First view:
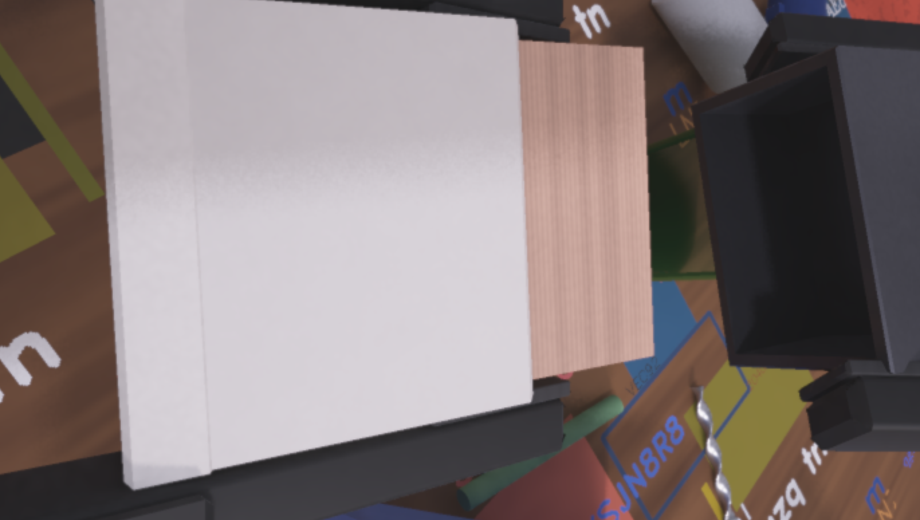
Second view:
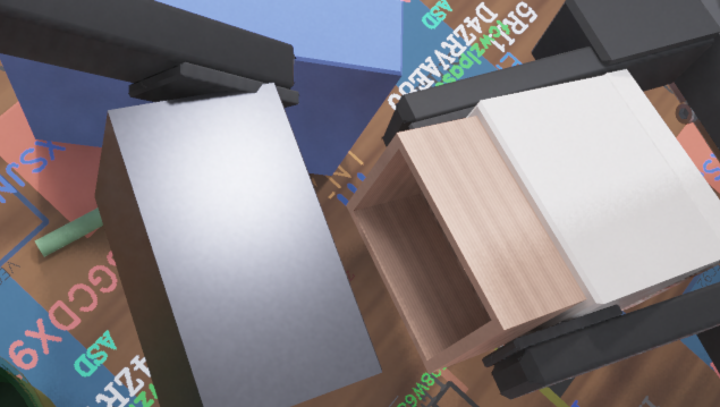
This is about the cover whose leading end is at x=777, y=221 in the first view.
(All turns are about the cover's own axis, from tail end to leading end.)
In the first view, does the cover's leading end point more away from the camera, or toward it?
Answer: toward
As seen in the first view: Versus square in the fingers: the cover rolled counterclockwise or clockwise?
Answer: clockwise
